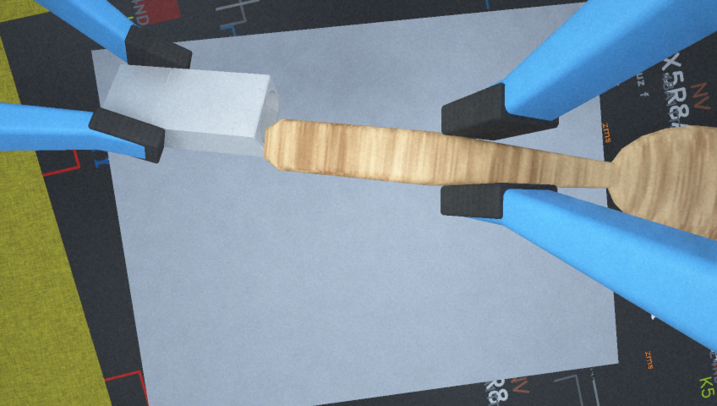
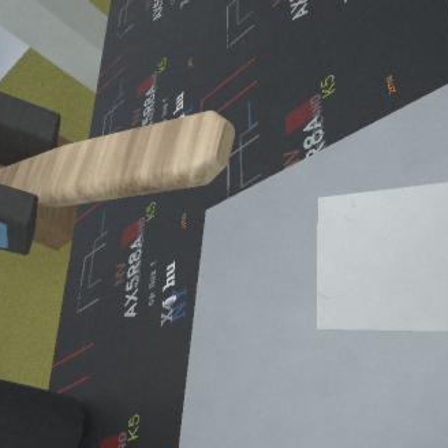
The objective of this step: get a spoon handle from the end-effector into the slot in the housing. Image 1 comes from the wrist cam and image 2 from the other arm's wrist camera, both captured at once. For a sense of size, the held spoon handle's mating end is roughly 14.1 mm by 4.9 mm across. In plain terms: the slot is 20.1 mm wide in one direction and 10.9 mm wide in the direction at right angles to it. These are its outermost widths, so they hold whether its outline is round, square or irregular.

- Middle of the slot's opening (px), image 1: x=269, y=117
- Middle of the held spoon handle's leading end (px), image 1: x=266, y=143
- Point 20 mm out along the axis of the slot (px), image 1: x=324, y=122
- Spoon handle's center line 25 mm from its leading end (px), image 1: x=356, y=151
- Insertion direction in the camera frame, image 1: [-0.99, -0.11, 0.10]
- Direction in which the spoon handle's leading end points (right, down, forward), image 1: [-0.99, -0.11, 0.10]
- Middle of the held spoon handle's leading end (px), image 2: x=225, y=144
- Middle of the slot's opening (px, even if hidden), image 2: x=336, y=267
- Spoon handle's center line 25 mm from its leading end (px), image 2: x=127, y=163
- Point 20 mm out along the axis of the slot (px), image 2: x=255, y=271
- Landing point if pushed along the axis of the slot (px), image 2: x=276, y=134
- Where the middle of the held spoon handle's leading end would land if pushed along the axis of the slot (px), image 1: x=230, y=139
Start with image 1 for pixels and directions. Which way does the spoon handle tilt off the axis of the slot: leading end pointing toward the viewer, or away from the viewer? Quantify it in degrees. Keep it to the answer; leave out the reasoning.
0 degrees
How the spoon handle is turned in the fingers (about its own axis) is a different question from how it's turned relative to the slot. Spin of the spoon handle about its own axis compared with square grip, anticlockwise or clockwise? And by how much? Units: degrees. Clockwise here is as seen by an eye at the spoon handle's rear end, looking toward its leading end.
0 degrees
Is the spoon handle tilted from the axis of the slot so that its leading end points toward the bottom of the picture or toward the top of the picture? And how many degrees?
0 degrees
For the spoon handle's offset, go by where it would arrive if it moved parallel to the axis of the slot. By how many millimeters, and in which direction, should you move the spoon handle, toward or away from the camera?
26.8 mm away from the camera
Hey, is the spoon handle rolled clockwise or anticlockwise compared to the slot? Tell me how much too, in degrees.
18 degrees anticlockwise
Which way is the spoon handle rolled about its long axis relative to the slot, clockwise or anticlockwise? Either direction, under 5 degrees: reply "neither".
Anticlockwise
